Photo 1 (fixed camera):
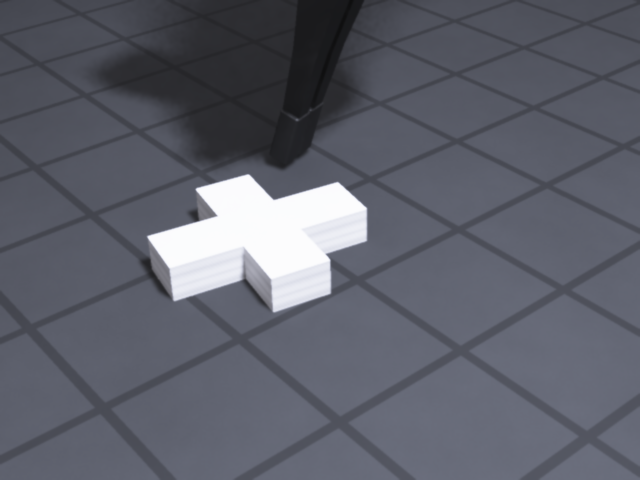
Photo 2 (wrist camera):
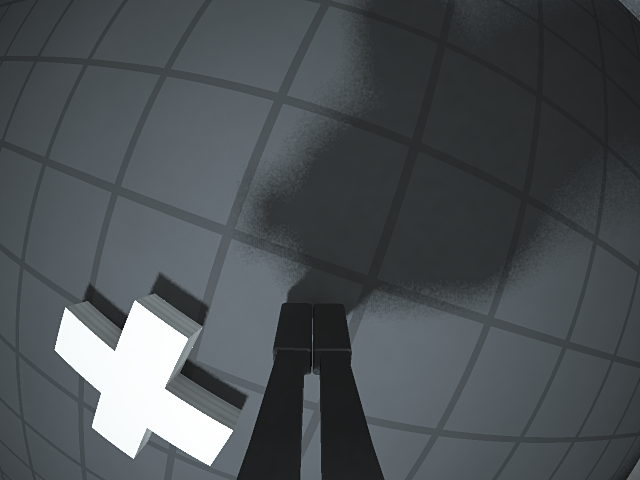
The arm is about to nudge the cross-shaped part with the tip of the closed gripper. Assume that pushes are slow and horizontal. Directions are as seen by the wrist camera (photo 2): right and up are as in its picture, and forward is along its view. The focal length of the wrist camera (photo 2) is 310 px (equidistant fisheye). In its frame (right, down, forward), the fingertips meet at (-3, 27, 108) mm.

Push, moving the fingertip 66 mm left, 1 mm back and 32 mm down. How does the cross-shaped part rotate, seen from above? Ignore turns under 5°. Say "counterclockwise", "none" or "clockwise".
none

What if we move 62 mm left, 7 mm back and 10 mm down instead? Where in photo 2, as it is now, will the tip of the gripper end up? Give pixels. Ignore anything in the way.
(148, 336)

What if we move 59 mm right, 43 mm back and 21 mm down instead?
(520, 408)
